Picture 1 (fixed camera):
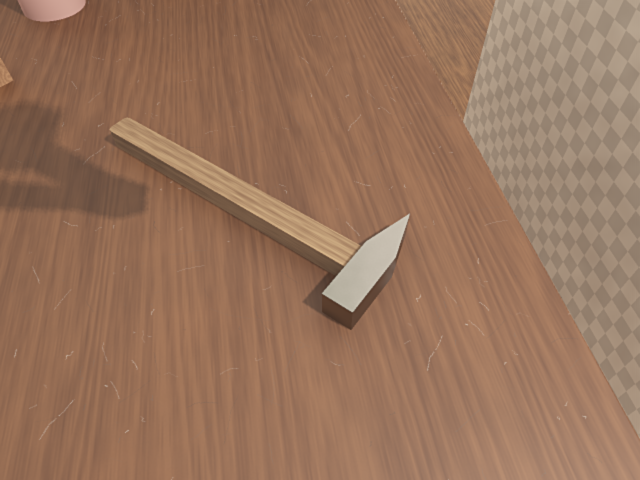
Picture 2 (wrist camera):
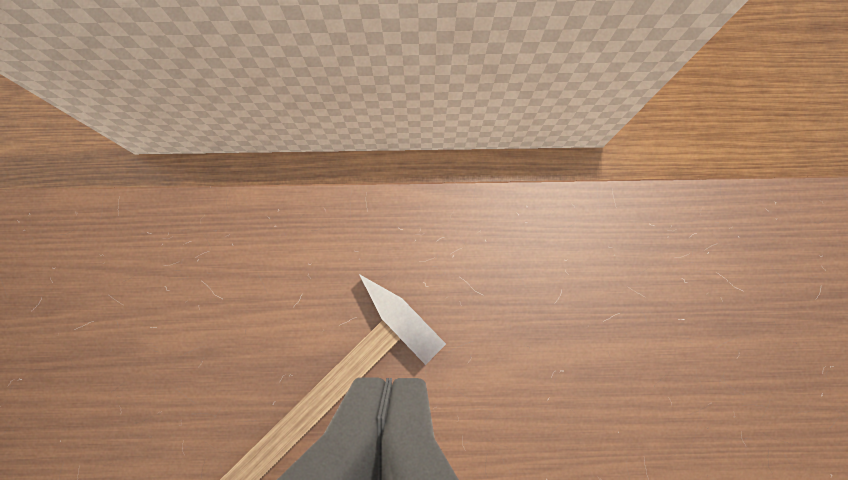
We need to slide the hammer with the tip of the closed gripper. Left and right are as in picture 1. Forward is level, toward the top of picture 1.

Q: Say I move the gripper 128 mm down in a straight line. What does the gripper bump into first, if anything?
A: Nothing
